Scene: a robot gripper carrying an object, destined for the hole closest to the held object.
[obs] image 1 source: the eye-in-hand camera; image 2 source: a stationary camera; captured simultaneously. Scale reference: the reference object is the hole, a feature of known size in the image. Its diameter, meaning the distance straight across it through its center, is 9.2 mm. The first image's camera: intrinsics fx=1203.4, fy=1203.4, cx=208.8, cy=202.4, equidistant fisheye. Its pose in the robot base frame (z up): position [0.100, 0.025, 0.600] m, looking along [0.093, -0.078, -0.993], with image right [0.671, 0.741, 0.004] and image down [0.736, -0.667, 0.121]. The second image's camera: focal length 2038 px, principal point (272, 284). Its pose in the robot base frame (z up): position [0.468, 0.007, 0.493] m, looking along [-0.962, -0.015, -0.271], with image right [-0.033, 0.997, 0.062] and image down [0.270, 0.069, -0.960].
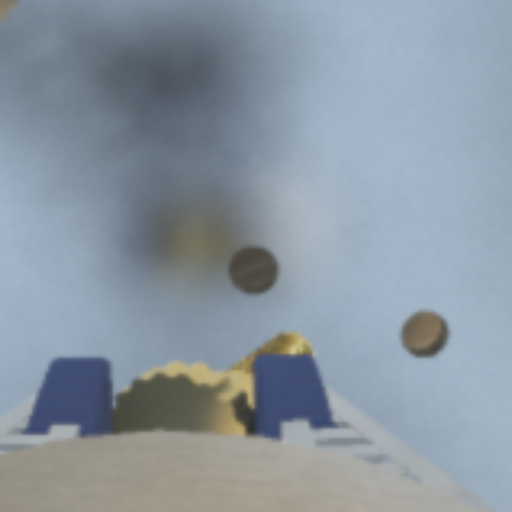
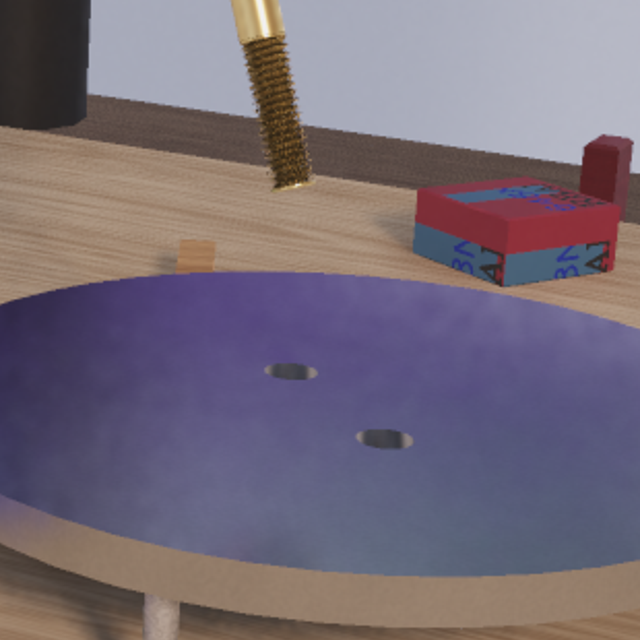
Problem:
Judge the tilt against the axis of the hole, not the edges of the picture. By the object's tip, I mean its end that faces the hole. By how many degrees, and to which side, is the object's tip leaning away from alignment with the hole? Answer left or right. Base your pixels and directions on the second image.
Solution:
15.7 degrees, right

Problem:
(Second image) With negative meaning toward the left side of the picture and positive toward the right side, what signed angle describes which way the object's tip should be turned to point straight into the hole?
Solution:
-15.7°

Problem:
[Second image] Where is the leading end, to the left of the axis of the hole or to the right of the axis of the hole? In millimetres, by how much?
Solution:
Left, 1.6 mm

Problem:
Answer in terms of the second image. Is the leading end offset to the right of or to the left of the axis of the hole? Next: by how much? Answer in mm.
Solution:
Left, 1.6 mm

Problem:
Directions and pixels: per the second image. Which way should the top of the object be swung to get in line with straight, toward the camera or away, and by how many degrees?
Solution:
Toward the camera, 14.3°

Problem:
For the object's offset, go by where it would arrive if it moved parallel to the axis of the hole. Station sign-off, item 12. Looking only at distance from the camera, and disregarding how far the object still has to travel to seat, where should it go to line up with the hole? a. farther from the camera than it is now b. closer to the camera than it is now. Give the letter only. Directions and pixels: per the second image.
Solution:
a
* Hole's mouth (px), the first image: (253, 270)
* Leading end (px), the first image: (291, 355)
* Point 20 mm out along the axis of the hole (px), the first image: (258, 291)
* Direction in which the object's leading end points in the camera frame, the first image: [0.36, -0.12, 0.93]
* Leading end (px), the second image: (293, 188)
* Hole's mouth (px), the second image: (291, 371)
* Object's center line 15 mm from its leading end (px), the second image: (275, 98)
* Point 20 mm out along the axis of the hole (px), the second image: (298, 259)
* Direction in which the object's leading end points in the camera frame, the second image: [0.20, 0.98, 0.02]
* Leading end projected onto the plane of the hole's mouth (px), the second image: (280, 386)
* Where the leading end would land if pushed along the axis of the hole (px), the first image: (277, 309)

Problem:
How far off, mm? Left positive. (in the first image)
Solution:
-4.5 mm

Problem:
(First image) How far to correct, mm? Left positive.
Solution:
4.5 mm
